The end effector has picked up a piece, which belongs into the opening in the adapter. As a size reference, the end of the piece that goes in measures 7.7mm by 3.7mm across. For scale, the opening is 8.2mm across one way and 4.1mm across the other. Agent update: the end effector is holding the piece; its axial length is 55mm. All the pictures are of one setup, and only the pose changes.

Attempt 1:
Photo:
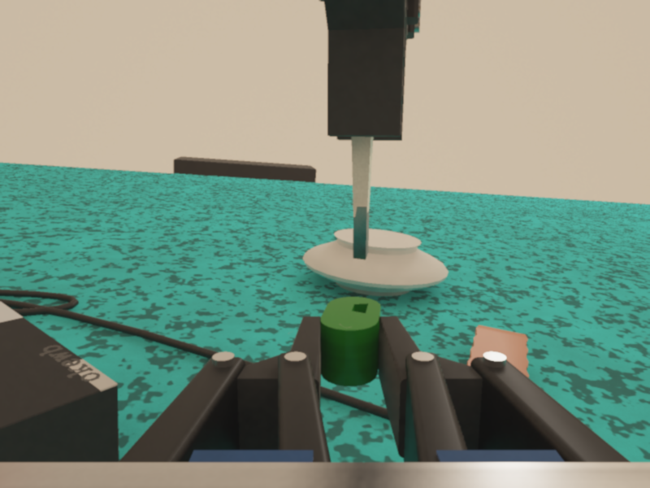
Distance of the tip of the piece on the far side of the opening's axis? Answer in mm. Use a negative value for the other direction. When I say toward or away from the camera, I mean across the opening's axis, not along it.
0.0

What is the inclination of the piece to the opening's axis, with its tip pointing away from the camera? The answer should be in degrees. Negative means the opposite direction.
0

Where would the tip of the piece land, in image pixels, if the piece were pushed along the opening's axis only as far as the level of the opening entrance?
(360, 307)

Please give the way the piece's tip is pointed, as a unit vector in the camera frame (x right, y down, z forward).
[0.00, 0.97, 0.23]

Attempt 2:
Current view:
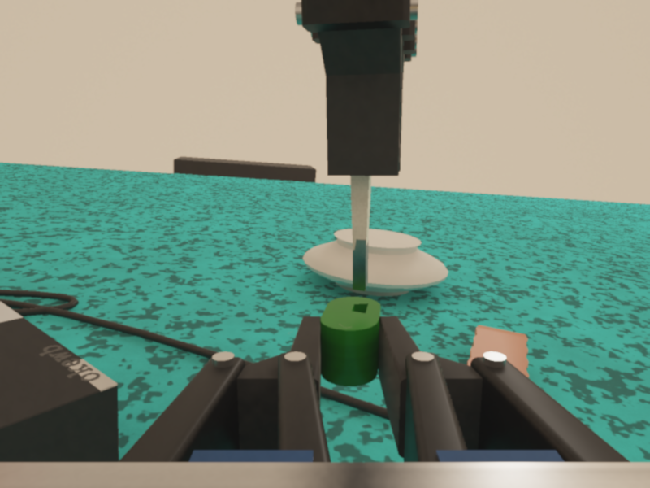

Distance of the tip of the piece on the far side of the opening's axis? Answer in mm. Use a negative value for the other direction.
0.0

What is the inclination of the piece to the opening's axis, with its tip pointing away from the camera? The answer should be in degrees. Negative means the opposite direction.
0

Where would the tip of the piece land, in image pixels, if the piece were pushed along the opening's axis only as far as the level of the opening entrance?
(359, 307)

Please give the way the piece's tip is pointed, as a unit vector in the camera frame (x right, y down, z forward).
[0.01, 0.97, 0.22]

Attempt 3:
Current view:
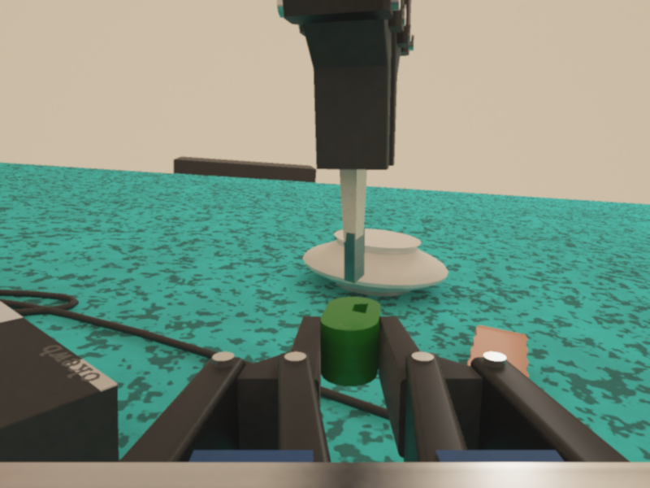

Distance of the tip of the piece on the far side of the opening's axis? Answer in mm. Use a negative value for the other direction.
2.8

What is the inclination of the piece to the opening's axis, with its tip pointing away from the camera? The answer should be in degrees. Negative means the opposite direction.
4

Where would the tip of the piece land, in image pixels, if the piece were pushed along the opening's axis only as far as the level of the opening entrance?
(353, 304)

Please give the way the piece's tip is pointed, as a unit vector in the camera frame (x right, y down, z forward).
[0.02, 0.96, 0.29]
